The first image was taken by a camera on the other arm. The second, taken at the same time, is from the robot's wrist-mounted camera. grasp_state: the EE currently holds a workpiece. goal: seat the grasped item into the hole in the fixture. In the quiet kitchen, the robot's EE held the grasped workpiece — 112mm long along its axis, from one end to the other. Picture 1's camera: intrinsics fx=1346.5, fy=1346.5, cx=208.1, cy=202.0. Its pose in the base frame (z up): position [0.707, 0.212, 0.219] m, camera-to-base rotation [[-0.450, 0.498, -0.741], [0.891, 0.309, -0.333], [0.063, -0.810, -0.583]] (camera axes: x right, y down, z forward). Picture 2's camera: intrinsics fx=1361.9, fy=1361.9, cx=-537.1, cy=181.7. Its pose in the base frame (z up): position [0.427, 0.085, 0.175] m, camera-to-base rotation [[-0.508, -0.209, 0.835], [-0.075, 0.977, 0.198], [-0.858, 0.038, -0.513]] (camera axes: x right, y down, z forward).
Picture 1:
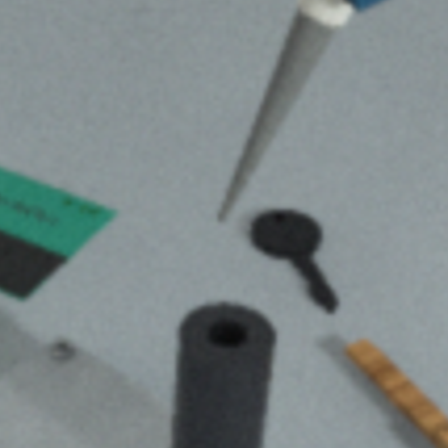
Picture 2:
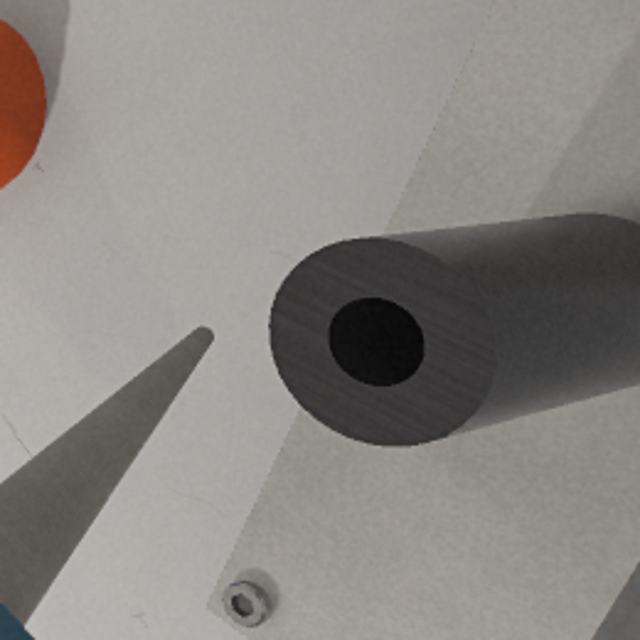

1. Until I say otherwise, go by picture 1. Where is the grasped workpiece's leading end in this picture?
(220, 220)

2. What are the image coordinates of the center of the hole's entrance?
(227, 334)

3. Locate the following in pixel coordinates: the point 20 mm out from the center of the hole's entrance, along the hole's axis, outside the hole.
(233, 264)

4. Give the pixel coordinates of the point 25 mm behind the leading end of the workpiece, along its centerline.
(267, 122)

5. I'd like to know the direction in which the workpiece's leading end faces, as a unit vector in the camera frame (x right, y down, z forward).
[-0.38, 0.81, 0.45]

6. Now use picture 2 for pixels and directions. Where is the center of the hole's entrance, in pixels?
(375, 341)

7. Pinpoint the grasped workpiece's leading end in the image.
(204, 335)

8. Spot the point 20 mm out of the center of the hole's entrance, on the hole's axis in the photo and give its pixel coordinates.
(271, 361)

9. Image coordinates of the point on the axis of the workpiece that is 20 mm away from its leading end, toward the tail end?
(119, 426)

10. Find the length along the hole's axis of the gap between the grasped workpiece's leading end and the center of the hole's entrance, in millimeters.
31.1

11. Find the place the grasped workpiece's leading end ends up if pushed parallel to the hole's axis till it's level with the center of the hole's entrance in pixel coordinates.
(373, 307)

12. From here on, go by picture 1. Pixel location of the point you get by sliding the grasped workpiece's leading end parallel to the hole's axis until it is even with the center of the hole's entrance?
(211, 330)

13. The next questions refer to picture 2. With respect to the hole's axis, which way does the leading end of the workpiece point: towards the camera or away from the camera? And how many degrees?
5.9° away

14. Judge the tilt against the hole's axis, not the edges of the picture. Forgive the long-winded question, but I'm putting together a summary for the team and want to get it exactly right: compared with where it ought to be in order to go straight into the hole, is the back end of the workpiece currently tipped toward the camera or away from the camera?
Toward

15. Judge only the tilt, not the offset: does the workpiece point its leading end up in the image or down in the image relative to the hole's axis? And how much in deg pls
18.8° up

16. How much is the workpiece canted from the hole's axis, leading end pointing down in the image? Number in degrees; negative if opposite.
-18.8

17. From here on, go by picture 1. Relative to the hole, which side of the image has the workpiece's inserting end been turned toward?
Left

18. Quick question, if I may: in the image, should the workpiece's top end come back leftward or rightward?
It should come back 18.2° leftward.
